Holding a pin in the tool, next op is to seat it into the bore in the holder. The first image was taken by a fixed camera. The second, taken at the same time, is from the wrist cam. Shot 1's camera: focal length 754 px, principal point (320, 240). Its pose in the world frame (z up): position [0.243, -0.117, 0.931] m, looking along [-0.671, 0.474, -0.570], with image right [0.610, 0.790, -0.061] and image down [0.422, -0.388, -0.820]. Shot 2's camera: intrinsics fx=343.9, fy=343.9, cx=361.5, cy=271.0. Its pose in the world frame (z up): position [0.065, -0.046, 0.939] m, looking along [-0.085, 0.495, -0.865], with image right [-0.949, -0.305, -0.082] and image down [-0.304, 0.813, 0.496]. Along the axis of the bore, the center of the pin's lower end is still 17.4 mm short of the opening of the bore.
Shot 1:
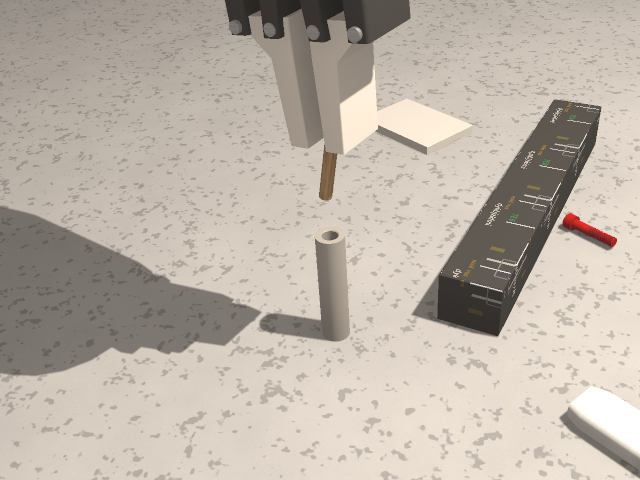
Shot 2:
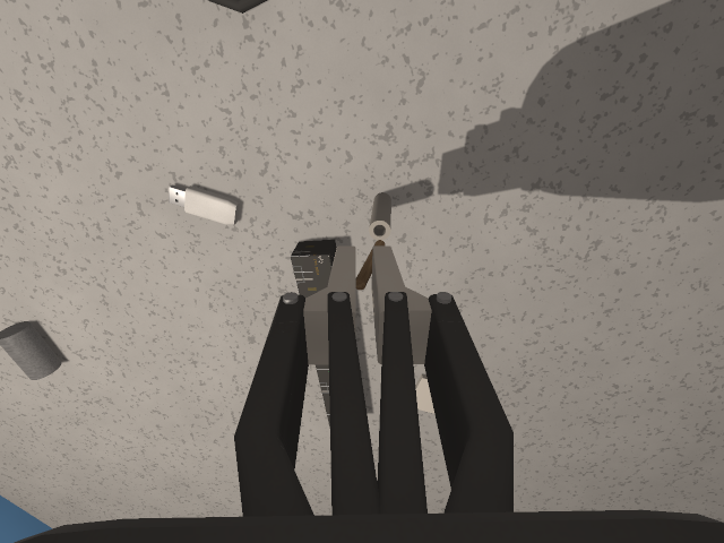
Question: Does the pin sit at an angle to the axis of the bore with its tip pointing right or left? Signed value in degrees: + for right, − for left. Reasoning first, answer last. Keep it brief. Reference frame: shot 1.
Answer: Tip at (325, 196)
10 mm back along its center line: (327, 175)
If it were straight, that would be at (324, 173)
The difference has a component of 3.8 px right
At about 2.7 px/mm, that's 3.8 / 2.7 = 1.4 mm
Its rear end leans asin(1.4 / 10) = 8° that way, so its tip points left
Final answer: -8

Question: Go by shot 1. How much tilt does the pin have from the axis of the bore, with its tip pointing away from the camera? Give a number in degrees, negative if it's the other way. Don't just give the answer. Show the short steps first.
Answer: If it were straight, the pin would be seen about 59° from end-on
It's seen about 53° from end-on
Its rear end leans 59 - 53 = 6° toward the camera, so its tip points away from the camera
Final answer: 6

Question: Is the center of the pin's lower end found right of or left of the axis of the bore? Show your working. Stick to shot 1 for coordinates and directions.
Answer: Tip at (325, 196), bore at (329, 235)
Gap along the axis ≈ 17.4 mm
Pushed straight in, it lands at (328, 234)
Its miss has a component of 1.7 px left
Scale that way ≈ 2.56 px/mm
Offset = 1.7 / 2.56 = 0.7 mm
Final answer: Left
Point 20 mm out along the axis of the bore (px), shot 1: (326, 191)
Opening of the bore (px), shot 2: (379, 230)
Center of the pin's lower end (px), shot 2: (380, 244)
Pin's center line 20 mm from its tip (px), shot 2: (370, 262)
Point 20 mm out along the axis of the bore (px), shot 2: (378, 246)
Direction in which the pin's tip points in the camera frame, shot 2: [0.26, -0.48, 0.84]
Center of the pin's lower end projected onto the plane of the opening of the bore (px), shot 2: (381, 230)
